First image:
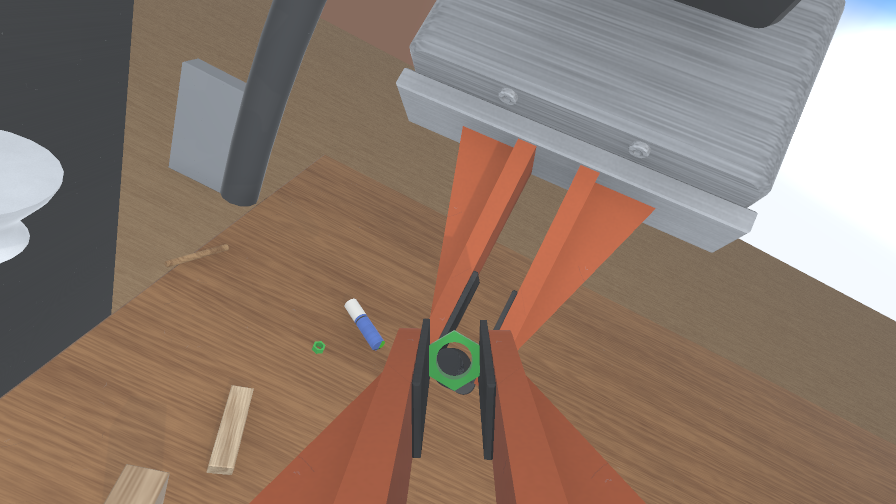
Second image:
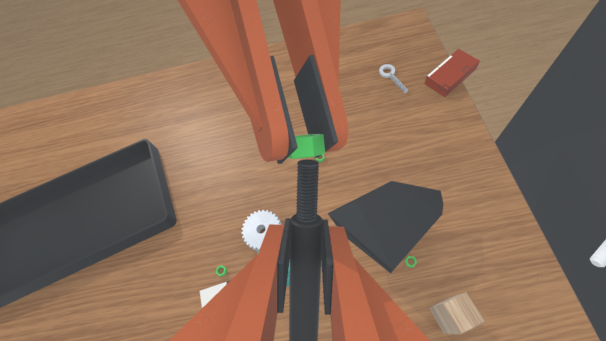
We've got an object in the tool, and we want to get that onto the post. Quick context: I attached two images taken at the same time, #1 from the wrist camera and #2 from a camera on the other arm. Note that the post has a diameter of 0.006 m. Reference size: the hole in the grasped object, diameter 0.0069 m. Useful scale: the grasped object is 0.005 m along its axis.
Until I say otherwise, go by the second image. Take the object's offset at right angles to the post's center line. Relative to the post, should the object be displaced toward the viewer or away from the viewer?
Away from the viewer

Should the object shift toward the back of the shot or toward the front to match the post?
Toward the back

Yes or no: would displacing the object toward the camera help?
No

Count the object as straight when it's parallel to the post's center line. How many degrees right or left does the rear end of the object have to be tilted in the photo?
7° right.

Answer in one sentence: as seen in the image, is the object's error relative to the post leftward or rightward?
Its error is leftward.

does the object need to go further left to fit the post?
no

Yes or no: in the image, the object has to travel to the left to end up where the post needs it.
No

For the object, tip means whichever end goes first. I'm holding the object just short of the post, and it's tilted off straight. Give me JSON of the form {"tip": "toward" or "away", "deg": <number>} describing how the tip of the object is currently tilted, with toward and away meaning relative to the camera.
{"tip": "toward", "deg": 8}
